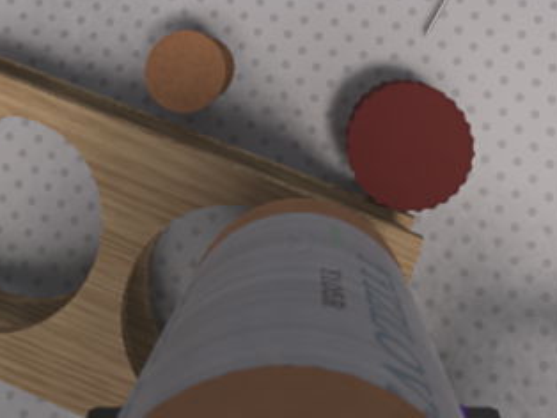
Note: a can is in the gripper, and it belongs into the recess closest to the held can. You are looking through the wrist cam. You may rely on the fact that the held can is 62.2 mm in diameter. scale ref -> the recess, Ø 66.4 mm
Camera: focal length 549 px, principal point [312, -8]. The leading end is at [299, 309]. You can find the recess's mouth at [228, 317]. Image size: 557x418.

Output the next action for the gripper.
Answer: Tilt the can's rear end 3° left, pivoting on its leading end. Move the can 19 mm left and 14 mm farther from the camera. Then slide it straight in.
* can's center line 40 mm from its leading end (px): [295, 398]
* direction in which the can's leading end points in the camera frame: [0.00, 0.11, 0.99]
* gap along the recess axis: 11 mm
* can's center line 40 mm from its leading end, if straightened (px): [285, 401]
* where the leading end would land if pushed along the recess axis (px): [302, 292]
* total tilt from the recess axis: 3°
